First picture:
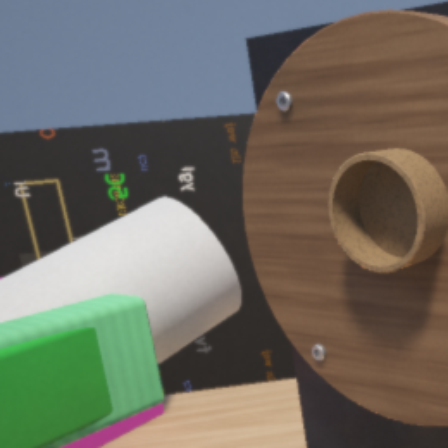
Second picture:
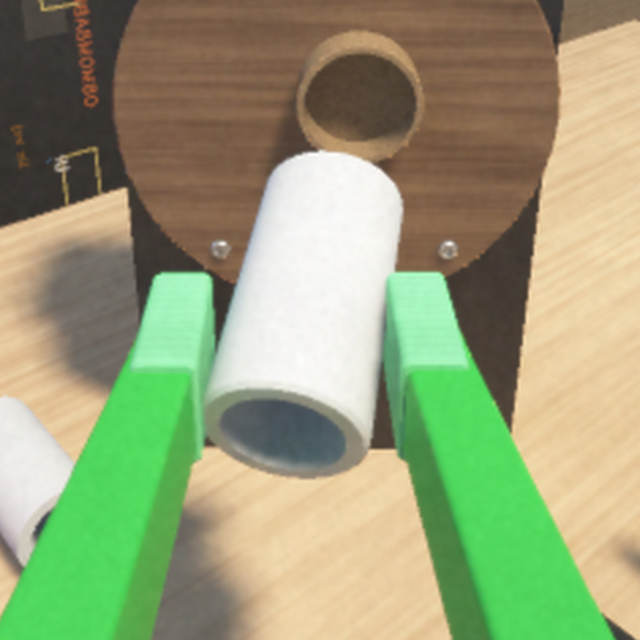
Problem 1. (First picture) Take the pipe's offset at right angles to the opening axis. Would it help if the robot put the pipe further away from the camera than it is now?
No

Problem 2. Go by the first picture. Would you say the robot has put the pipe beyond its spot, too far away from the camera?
Yes

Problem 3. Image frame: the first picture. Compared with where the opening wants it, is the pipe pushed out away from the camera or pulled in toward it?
Pushed out

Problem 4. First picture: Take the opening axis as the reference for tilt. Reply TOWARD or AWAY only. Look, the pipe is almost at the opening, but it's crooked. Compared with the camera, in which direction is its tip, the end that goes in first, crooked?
TOWARD

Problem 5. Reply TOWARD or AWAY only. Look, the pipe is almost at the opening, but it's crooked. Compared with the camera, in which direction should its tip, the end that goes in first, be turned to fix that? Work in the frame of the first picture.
AWAY

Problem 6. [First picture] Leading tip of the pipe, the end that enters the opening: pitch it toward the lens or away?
Away

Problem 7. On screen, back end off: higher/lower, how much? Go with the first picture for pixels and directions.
Lower, 15°

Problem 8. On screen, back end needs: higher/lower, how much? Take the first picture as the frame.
Higher, 15°
